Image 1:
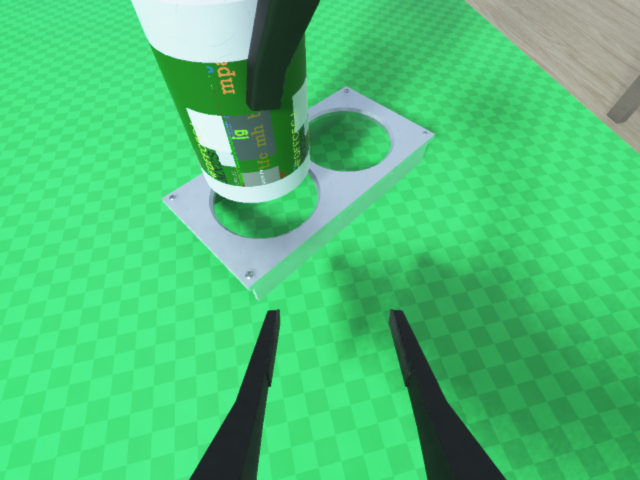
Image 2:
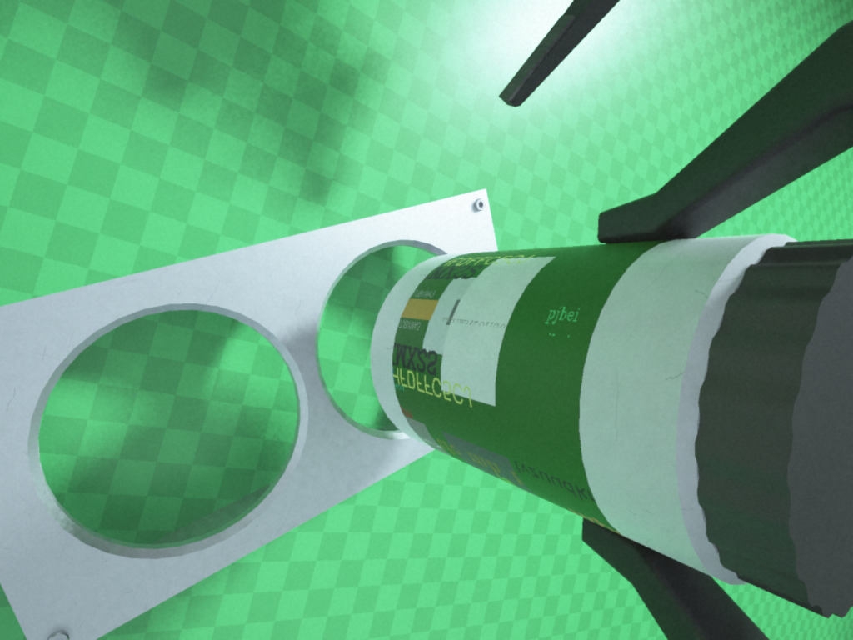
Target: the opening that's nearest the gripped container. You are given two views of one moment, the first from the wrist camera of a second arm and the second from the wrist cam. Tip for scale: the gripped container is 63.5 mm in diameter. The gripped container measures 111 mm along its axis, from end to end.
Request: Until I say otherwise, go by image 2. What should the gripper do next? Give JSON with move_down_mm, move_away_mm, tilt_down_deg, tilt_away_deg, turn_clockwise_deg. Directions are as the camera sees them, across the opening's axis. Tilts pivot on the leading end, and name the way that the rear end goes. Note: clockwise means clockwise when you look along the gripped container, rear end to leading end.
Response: {"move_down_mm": -0.6, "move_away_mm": -0.7, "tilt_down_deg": 0, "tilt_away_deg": 0, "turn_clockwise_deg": 0}
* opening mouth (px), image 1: [265, 192]
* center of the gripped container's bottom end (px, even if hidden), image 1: [258, 164]
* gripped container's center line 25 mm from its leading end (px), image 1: [250, 130]
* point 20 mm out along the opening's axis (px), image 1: [260, 171]
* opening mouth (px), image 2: [409, 340]
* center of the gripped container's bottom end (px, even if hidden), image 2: [450, 349]
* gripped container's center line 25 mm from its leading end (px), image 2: [502, 359]
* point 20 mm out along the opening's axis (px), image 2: [440, 345]
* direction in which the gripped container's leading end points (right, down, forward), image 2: [-0.57, -0.06, 0.82]
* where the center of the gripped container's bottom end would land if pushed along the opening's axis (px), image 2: [410, 341]
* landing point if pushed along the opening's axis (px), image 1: [264, 192]
